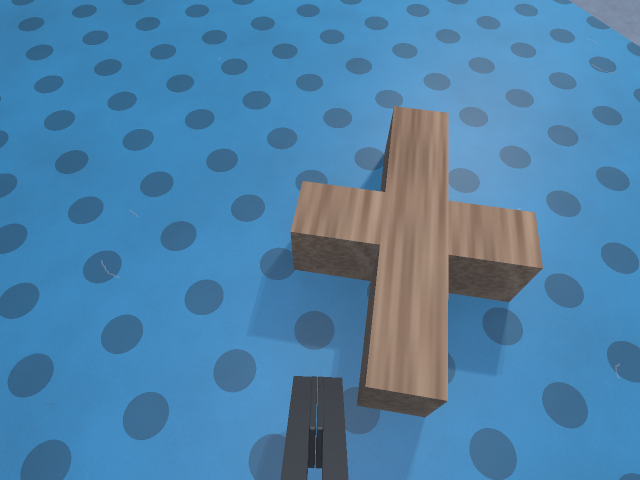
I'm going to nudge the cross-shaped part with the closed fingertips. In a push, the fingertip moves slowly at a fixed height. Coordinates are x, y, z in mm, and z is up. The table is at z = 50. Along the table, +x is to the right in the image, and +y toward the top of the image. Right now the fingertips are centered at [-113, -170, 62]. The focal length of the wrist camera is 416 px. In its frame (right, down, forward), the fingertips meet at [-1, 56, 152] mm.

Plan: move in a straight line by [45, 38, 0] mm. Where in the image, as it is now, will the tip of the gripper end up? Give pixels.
[425, 299]

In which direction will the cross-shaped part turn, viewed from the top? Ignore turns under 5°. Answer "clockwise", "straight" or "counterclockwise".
counterclockwise
